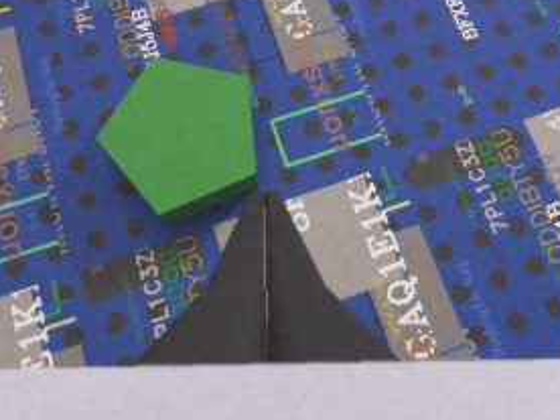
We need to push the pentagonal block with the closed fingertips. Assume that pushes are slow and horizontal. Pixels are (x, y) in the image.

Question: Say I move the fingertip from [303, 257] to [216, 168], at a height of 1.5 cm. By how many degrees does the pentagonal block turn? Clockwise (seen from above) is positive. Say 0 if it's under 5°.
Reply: 0
